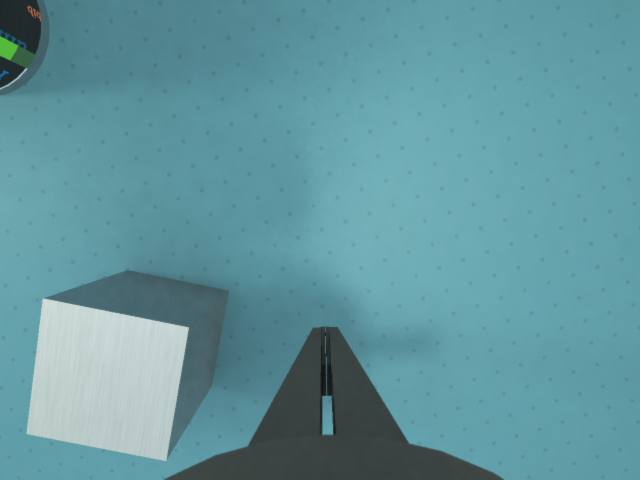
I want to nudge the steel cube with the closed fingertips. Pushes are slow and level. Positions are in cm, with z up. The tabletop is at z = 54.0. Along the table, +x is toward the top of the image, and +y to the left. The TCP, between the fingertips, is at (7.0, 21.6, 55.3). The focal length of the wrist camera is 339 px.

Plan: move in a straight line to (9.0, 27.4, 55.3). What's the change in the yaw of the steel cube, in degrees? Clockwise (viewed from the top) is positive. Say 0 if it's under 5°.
-22

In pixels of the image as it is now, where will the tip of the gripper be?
(203, 297)

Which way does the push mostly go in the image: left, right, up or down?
left

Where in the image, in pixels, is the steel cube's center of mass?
(143, 350)
